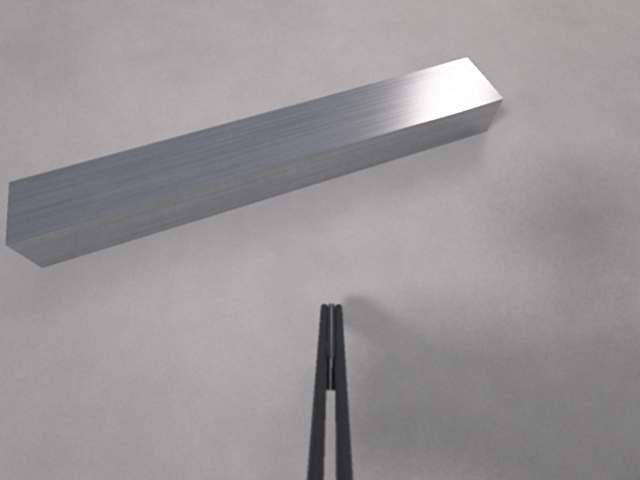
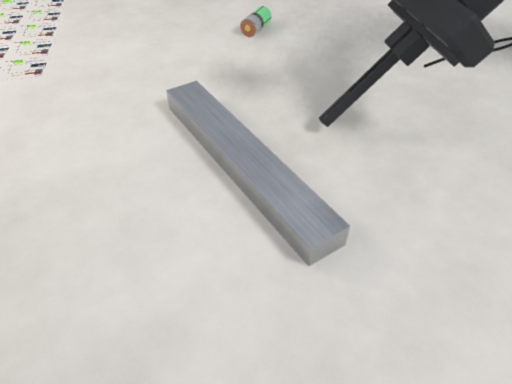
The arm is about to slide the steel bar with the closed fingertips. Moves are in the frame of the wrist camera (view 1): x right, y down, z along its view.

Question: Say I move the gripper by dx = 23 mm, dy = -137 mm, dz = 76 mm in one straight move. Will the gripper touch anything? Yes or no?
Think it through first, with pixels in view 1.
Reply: Path of the gripper's tip: (331, 317) to (365, 66)
Height above the table: 14 mm to 14 mm
After 80 mm, a finger hits the steel bar at (345, 152).
Answer: Yes
